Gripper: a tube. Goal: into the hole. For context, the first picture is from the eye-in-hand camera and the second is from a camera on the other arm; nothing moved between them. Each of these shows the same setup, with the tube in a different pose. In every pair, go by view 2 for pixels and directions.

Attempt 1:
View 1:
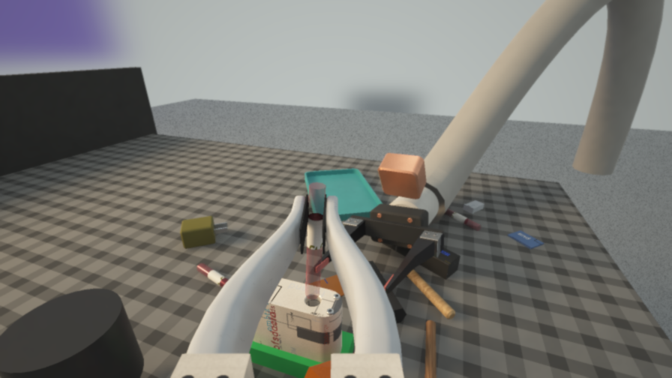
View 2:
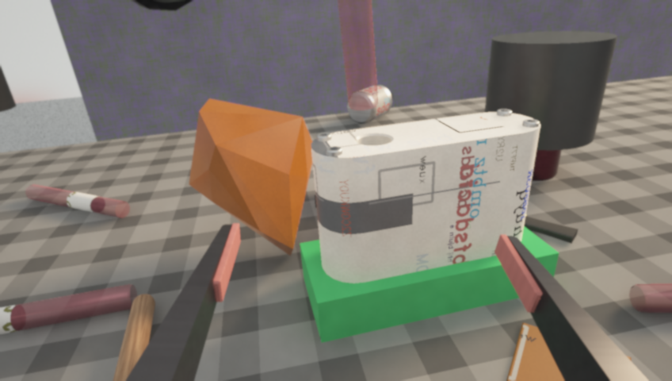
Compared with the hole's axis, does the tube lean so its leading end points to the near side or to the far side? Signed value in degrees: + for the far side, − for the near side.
+2
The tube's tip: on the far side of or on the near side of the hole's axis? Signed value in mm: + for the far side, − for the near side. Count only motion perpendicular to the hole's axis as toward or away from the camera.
+4.1
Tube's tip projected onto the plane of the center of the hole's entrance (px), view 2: [364, 135]
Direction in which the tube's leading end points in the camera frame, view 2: [0.12, 0.88, 0.47]
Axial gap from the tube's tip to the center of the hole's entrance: 9.6 mm

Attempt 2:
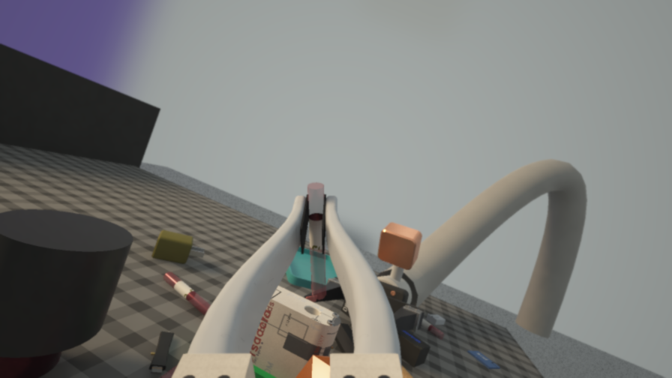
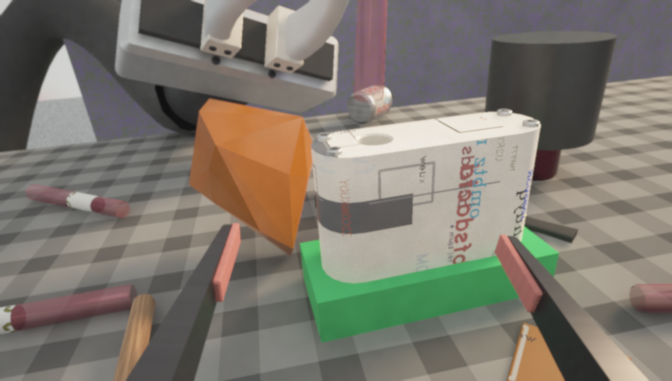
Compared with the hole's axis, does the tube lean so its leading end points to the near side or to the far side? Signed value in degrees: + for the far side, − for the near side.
-31
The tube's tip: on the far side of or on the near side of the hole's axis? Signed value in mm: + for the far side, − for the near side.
+2.3
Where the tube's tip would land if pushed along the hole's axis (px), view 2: [369, 137]
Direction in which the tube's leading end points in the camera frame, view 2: [-0.05, 1.00, -0.08]
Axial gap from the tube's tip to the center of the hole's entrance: 12.4 mm

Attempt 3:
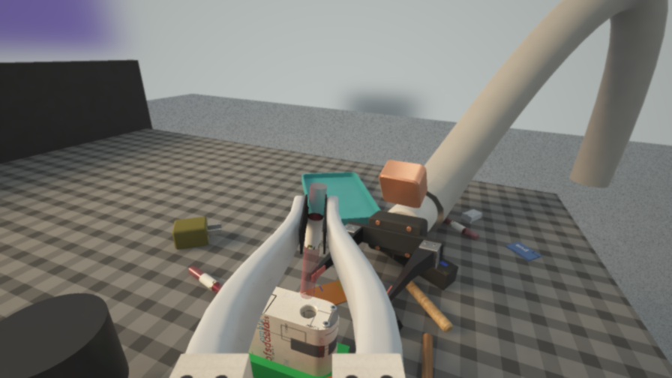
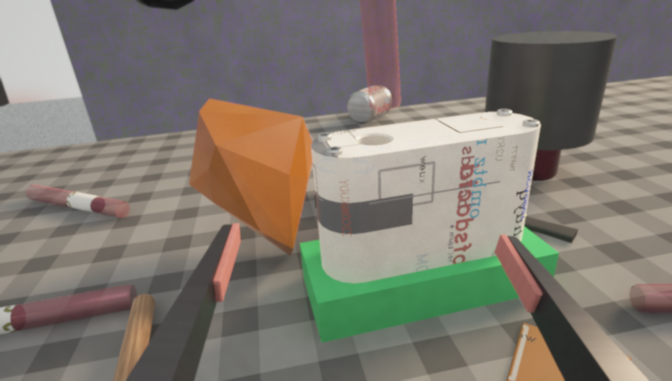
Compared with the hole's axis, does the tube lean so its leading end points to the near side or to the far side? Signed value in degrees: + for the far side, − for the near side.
+3
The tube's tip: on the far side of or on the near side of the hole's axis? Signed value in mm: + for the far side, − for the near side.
-2.1
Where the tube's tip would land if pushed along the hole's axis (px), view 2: [385, 140]
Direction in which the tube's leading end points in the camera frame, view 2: [0.13, 0.87, 0.47]
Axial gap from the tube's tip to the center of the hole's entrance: 10.9 mm

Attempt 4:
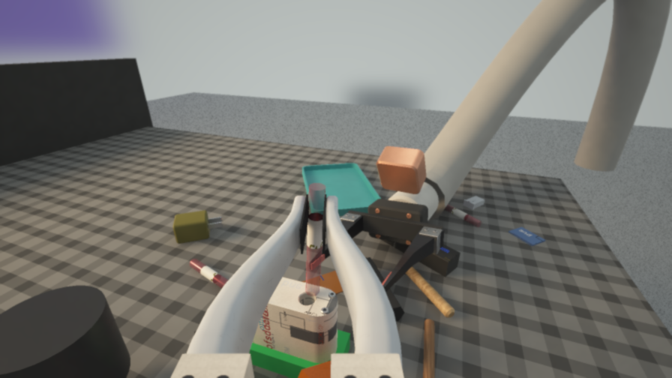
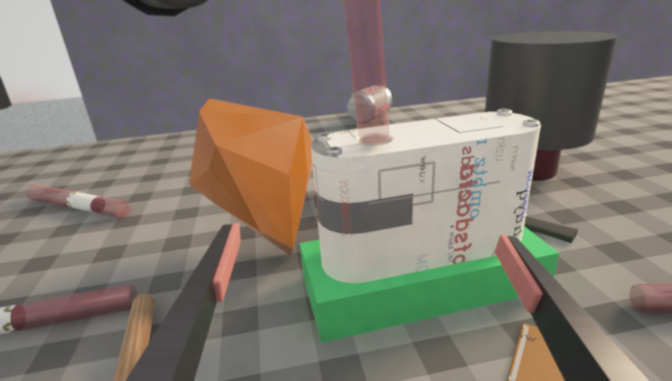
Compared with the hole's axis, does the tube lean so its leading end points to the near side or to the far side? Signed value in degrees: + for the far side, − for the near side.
+1
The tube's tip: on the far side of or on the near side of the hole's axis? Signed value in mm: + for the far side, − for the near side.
-5.4
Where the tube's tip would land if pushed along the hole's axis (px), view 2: [374, 144]
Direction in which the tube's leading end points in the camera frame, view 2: [0.13, 0.89, 0.44]
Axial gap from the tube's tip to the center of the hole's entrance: 1.9 mm

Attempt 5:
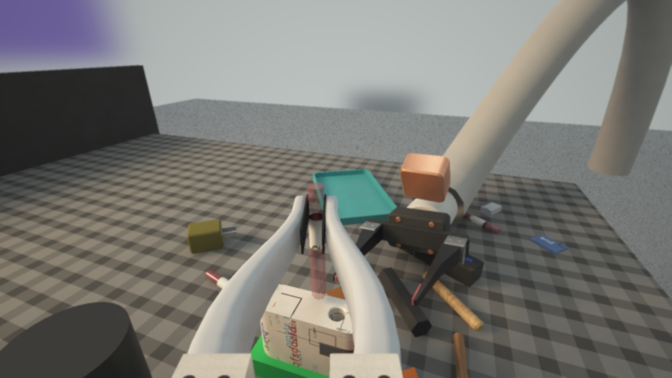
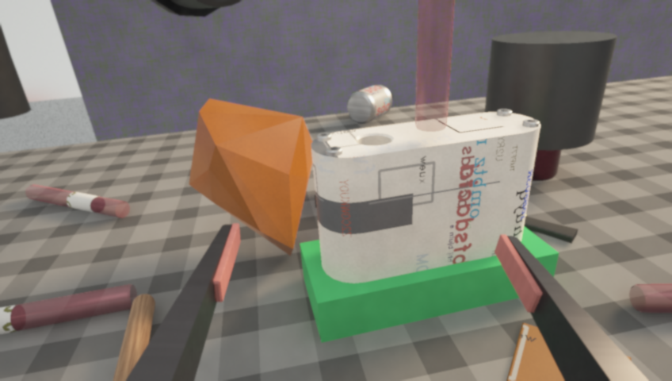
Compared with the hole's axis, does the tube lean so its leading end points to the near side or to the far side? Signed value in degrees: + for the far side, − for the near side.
0
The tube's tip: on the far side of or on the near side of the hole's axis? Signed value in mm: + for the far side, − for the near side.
-1.5
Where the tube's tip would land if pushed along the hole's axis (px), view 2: [430, 140]
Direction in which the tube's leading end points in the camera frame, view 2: [0.06, 0.90, 0.43]
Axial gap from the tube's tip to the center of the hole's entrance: 4.0 mm
